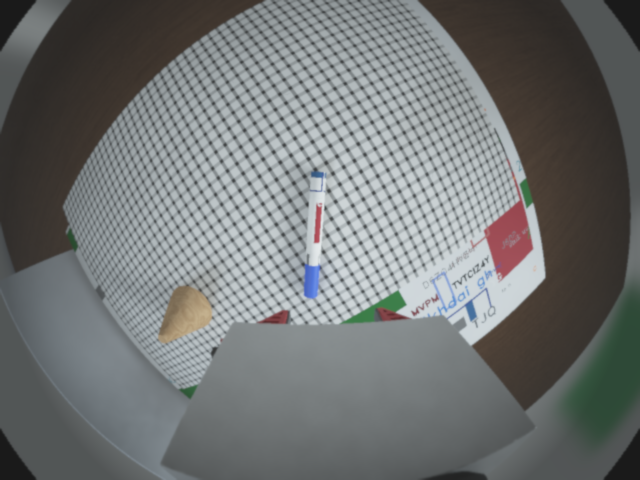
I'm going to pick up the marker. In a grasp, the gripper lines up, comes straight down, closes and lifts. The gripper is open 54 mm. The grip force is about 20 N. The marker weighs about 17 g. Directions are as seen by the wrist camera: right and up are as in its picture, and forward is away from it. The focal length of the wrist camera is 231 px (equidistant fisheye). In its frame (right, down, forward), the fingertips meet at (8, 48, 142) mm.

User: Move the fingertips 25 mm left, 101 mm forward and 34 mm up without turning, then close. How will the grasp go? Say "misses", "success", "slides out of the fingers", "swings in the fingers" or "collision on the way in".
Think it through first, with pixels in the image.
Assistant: Open fingertips: (279, 253) and (329, 252)
Their height above the table: 19 mm
Way in: clear.
Between the pads: nothing. They close 3 mm short of it.
Answer: misses
